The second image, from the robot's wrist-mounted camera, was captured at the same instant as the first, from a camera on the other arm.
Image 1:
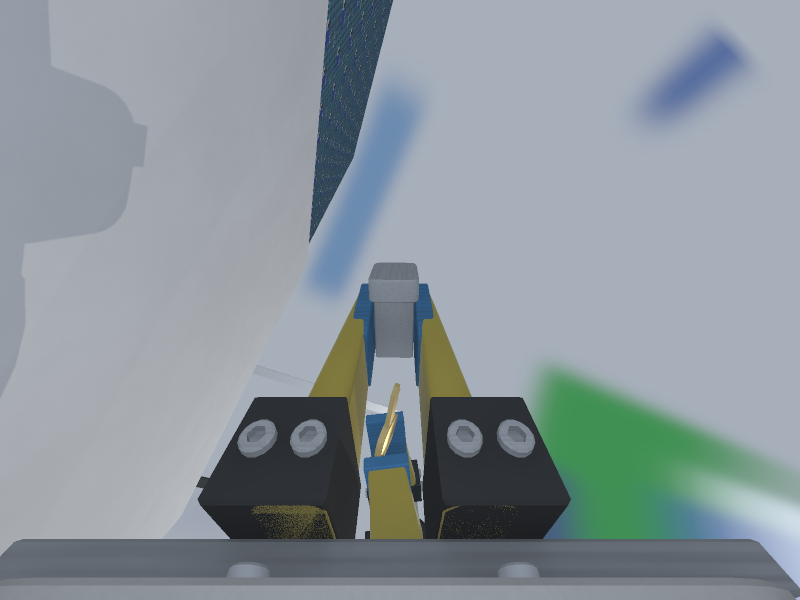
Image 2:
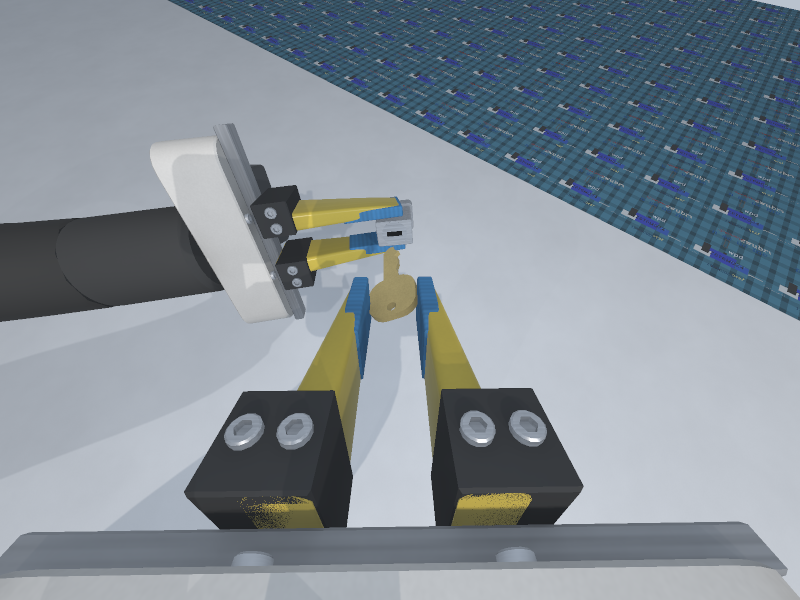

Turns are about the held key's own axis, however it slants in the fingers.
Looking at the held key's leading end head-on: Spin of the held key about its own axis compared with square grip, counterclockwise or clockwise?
Clockwise

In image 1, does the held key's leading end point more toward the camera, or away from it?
Toward

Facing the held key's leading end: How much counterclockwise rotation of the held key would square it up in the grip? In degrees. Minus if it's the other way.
+24

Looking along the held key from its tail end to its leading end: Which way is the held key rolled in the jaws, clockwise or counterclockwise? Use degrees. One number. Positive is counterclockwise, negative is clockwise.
+24
